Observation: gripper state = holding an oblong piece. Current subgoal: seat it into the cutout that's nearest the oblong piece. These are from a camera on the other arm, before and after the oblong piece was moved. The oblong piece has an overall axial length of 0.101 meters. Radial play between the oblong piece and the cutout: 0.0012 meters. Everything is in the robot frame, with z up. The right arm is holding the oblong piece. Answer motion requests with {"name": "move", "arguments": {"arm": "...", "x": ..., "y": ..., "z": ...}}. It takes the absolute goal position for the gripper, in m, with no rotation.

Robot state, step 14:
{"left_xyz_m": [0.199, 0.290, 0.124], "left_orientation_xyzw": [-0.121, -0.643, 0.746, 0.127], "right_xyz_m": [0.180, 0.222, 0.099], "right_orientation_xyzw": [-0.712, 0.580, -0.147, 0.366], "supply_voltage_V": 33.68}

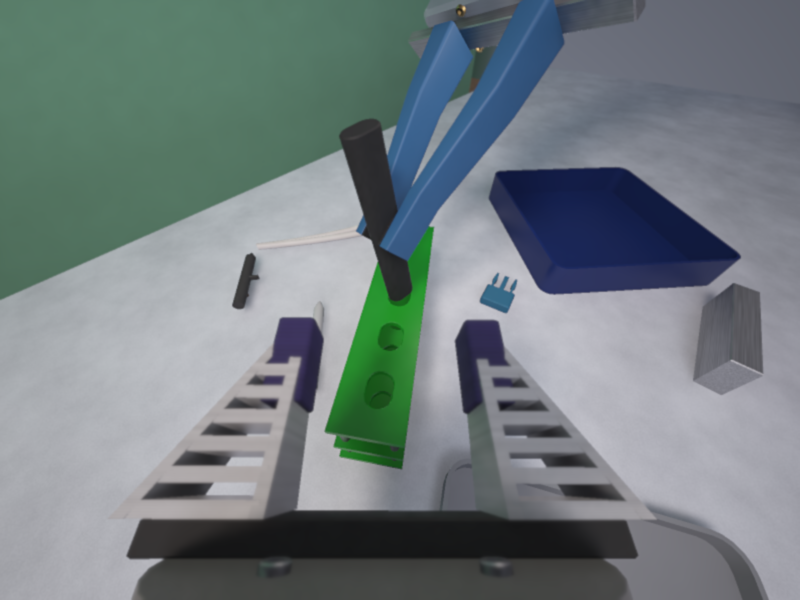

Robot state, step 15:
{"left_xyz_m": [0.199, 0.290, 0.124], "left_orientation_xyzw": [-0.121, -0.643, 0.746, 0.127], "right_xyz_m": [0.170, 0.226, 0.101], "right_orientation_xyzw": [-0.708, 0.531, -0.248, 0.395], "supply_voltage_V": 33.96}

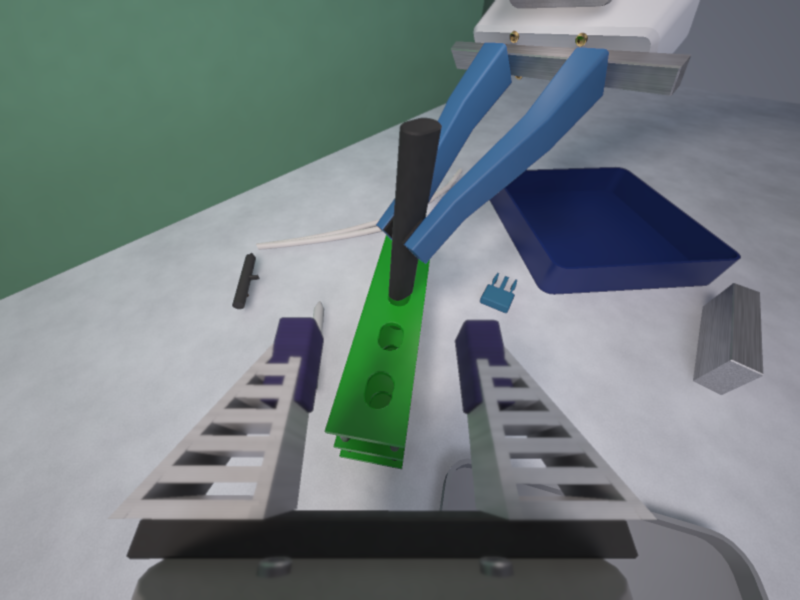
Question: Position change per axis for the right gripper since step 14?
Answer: [-0.010, 0.004, 0.002]
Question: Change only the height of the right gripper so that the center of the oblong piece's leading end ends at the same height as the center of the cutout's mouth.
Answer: {"name": "move", "arguments": {"arm": "right", "x": 0.170, "y": 0.226, "z": 0.097}}
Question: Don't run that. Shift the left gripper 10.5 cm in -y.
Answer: {"name": "move", "arguments": {"arm": "left", "x": 0.199, "y": 0.185, "z": 0.124}}
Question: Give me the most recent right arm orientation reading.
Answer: [-0.708, 0.531, -0.248, 0.395]
